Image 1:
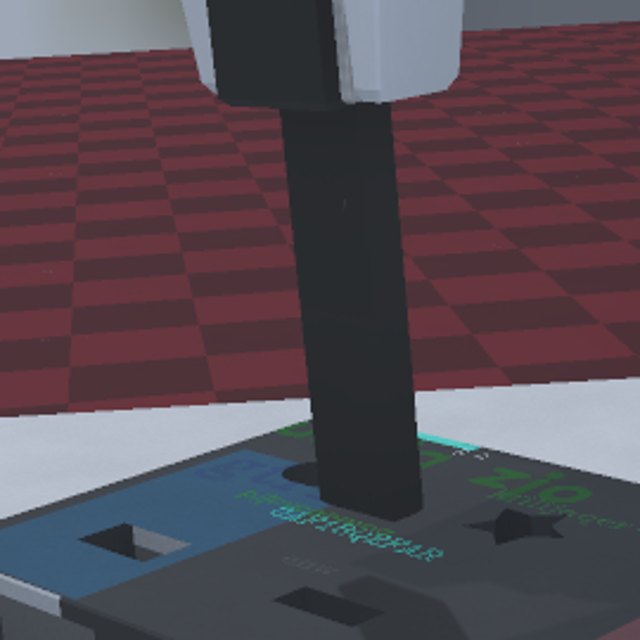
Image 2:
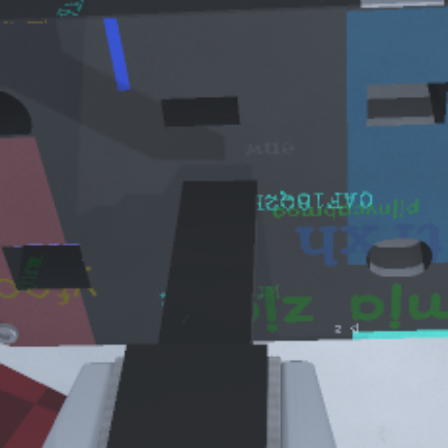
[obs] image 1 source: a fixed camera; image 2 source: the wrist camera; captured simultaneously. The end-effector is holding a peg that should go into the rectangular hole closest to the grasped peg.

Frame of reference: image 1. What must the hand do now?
Tilt the peg's back end 2° right, pivoting on its tip. Roll it 3° counterclockwise, as seen from its back end. Shift the peg 6.0 mm left and 10.1 mm closer to the camera. Then push it straight in.
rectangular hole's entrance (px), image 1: (328, 606)
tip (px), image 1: (371, 508)
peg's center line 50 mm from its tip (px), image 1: (332, 93)
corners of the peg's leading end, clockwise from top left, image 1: (327, 504), (350, 495), (416, 513), (393, 522)
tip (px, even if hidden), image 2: (221, 190)
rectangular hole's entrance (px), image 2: (200, 112)
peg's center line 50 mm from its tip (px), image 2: (202, 389)
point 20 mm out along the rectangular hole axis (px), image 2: (189, 174)
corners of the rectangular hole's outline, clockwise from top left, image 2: (160, 99), (237, 96), (240, 124), (165, 127)
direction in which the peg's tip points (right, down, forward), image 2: [-0.01, -0.68, 0.74]
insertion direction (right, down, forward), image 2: [0.02, -0.70, 0.72]
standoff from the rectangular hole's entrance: 8.5 mm
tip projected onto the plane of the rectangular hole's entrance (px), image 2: (224, 164)
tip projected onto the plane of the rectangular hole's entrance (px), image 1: (375, 573)
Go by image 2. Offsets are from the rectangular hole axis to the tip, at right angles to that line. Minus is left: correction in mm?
-5.9 mm
